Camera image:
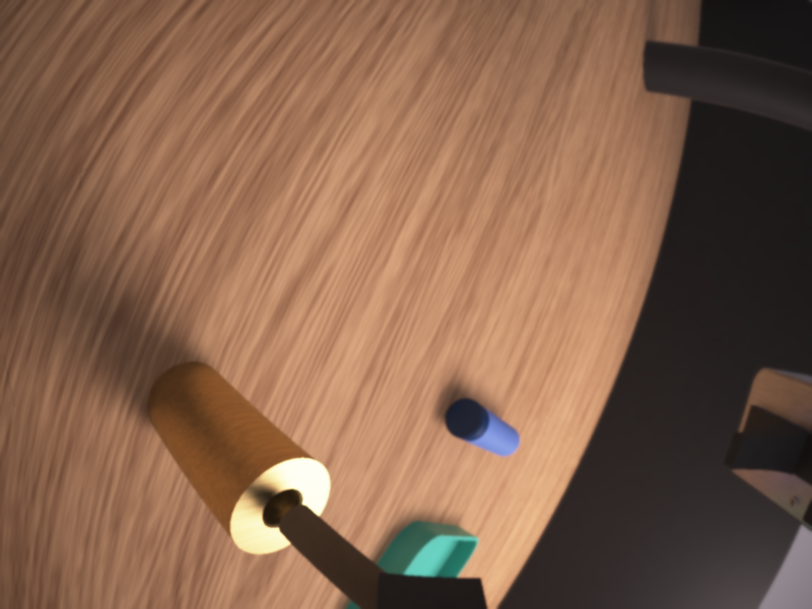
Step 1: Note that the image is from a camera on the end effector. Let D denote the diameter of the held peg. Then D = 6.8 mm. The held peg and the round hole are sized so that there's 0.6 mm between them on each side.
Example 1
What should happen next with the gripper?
It's lined up and straight, so slide it straight in.

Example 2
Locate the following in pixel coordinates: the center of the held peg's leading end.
[294, 520]

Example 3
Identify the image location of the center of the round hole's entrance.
[283, 508]

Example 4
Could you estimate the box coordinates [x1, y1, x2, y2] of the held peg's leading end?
[278, 504, 310, 535]

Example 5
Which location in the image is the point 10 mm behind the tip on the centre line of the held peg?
[333, 556]

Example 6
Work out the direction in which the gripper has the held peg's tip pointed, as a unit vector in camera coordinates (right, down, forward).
[-0.74, -0.29, 0.60]

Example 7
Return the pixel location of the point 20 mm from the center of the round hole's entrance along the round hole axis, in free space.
[362, 581]

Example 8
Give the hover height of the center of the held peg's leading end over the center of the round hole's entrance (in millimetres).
3.5 mm

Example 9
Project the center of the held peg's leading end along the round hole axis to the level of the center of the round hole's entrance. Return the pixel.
[282, 508]
